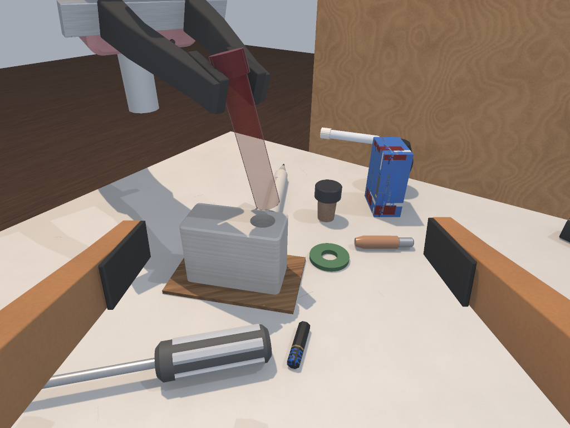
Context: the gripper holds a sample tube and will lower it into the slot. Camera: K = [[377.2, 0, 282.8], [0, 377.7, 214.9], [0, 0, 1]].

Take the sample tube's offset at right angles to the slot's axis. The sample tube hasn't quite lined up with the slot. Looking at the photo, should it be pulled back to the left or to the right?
It should be pulled back to the left.
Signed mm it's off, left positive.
-3.9 mm
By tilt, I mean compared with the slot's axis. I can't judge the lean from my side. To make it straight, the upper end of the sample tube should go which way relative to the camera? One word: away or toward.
toward
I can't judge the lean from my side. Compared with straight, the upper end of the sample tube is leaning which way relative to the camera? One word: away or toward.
away
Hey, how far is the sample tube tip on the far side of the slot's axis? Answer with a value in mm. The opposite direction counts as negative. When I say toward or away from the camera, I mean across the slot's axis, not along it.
3.7
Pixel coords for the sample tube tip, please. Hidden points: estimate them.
(268, 204)
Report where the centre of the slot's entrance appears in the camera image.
(262, 220)
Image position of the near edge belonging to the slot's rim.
(262, 227)
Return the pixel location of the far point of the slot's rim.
(262, 213)
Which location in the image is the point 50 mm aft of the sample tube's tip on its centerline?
(249, 136)
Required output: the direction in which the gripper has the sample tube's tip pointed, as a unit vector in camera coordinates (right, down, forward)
[0.22, 0.86, 0.46]
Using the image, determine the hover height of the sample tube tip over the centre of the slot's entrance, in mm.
10.8 mm
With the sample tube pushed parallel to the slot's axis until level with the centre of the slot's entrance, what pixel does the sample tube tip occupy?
(268, 217)
